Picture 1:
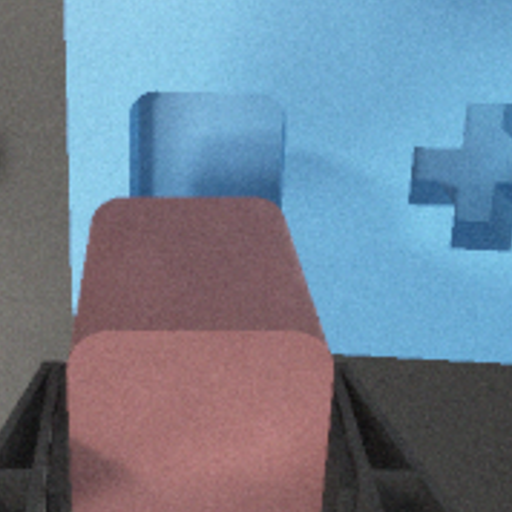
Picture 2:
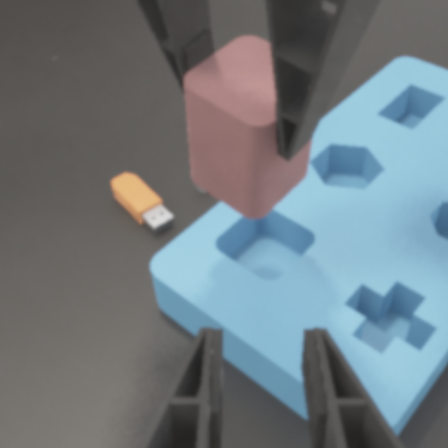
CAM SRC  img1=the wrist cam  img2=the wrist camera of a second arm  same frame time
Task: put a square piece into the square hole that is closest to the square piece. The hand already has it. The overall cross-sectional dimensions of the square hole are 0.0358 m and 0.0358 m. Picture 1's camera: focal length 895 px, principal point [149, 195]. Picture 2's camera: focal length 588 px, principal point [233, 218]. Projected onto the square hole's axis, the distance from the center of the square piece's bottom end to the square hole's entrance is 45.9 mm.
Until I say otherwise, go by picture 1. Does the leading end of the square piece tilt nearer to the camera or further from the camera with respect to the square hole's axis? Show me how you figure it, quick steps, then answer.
If it were straight, the square piece would be seen about 25° from end-on
It's seen about 28° from end-on
Its rear end leans 28 - 25 = 3° further from the camera, so its leading end points nearer to the camera
Answer: nearer
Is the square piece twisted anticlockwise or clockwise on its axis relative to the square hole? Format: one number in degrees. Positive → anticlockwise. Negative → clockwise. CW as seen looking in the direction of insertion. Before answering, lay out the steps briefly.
Across its leading end, its midline runs from [91, 284] to [282, 285]
Matched to the square hole, that would run from [91, 284] to [282, 285]
So it's rolled about 0°
Answer: 0
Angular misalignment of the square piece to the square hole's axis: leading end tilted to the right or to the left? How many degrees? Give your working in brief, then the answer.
Leading end at [187, 285]
30 mm back along its center line: [193, 376]
If it were straight, that would be at [173, 365]
The difference has a component of 21.4 px to the right
At about 6.49 px/mm, that's 21.4 / 6.49 = 3.3 mm
Its rear end leans asin(3.3 / 30) = 6° that way, so its leading end points to the left
Answer: 6 degrees left
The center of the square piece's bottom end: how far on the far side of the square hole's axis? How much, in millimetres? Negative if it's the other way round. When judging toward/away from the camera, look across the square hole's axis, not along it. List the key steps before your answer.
Picture 1: leading end at [187, 285], square hole at [205, 168]
Picture 2: leading end at [249, 173], square hole at [265, 240]
Let g be the gap along the axis, d the offset away from picture 1's camera, and s the offset to the right in picture 1
s ≈ 0.1 mm
In picture 1 it looks 21.9 mm out along the axis: 0.29 g + 0.96 d = 21.9
In picture 2 it looks 26.0 mm out along the axis: 0.67 g - 0.52 d - 0.54 s = 26.0
Solving: g = 45.8 mm, d = 9.0 mm
Answer: 9.0
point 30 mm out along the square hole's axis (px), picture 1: [198, 212]
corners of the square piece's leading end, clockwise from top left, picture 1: [88, 196], [288, 196], [277, 367], [93, 366]
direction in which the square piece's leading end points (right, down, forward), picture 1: [0.00, -0.38, 0.93]
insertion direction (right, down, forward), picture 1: [0.11, -0.32, 0.94]
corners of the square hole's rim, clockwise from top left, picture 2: [209, 244], [259, 201], [321, 236], [271, 285]
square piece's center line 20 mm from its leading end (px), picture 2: [251, 135]
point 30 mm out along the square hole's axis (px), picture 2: [265, 192]
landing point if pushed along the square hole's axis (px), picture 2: [250, 250]
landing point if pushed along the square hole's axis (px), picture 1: [200, 204]
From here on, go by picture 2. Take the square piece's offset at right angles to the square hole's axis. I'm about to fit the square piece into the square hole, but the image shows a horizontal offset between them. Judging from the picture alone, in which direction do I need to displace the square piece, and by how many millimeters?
Right, 6.4 mm.
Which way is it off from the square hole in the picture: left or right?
Left
